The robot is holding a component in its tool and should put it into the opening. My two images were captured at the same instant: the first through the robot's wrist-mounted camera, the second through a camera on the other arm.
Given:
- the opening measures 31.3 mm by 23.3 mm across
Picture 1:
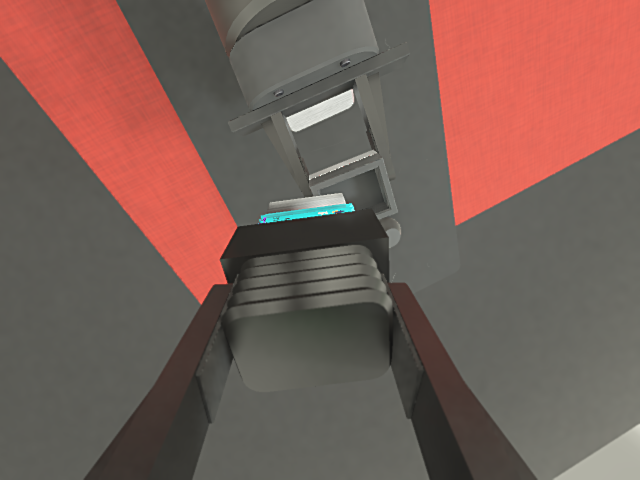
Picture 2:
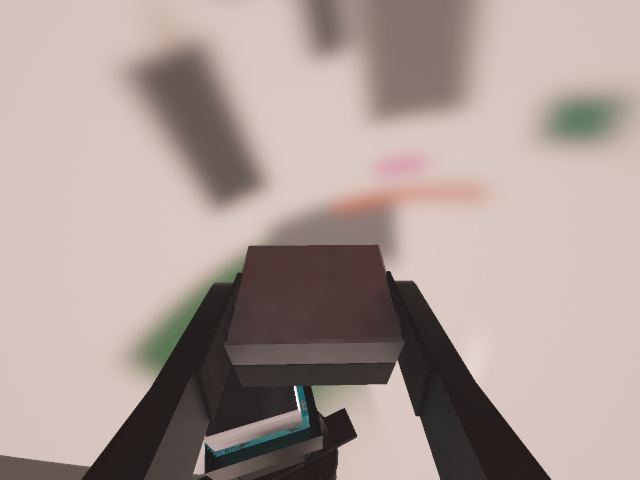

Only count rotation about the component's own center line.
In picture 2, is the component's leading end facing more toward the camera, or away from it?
Toward
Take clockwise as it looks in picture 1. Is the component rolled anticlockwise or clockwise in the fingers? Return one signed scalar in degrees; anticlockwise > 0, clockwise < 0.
8
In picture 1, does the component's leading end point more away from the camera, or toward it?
Away
